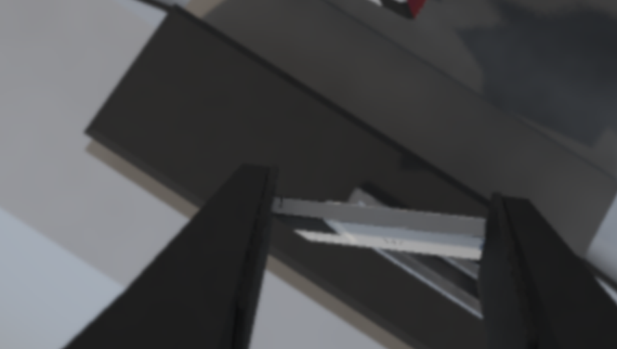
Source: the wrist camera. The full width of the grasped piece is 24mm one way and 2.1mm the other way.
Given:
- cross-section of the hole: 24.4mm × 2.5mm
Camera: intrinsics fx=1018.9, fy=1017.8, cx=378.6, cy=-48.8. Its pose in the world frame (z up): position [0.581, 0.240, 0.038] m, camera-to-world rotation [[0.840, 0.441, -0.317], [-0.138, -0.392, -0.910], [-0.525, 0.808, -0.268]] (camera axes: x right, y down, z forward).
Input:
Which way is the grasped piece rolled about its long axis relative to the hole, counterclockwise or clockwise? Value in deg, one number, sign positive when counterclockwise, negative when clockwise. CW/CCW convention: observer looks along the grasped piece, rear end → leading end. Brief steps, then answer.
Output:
Across its leading end, its midline runs from (310, 232) to (479, 251)
Matched to the hole, that would run from (322, 196) to (468, 289)
So it's rolled about 25° counterclockwise
=> 25

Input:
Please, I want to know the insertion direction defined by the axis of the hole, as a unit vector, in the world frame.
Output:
[-0.21, -0.98, 0.00]

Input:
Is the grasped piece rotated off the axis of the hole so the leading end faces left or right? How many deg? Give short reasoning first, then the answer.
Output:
Leading end at (394, 241)
30 mm back along its center line: (378, 218)
If it were straight, that would be at (409, 237)
The difference has a component of 30.7 px left
At about 8.89 px/mm, that's 30.7 / 8.89 = 3.5 mm
Its rear end leans asin(3.5 / 30) = 7° that way, so its leading end points right
=> right, 7°

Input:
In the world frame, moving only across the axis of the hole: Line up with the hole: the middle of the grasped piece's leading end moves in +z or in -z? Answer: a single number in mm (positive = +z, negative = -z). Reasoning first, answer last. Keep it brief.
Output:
Move right ≈ 5.3 mm, along [0.83, -0.18, -0.53]
Move down in the image ≈ 1.7 mm, along [0.51, -0.11, 0.85]
z: 5.3 × -0.53 + 1.7 × 0.85 = -1.4 mm
=> -1.4

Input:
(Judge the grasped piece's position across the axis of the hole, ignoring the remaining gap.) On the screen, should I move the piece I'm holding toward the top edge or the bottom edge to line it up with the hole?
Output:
bottom

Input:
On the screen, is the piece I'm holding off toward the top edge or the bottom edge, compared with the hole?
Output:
top

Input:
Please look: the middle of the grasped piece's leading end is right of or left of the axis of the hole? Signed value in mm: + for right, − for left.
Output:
-5.3

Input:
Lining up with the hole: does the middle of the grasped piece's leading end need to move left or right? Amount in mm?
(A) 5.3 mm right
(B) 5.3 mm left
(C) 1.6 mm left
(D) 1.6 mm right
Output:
A

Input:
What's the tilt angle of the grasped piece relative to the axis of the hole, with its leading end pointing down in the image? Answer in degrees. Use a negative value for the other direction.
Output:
4

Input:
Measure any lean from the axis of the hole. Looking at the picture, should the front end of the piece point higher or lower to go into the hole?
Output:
higher
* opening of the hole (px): (423, 254)
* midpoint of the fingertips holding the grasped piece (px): (379, 224)
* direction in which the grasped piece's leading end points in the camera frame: [0.07, 0.35, 0.93]

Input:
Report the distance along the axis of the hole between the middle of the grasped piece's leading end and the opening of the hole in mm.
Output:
Hard to tell from nearly end-on: about 0 to 17 mm. A side view would help.
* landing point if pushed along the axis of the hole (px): (388, 243)
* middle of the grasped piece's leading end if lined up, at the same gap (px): (432, 254)
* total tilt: 8°
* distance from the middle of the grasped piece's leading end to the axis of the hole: 5.6 mm
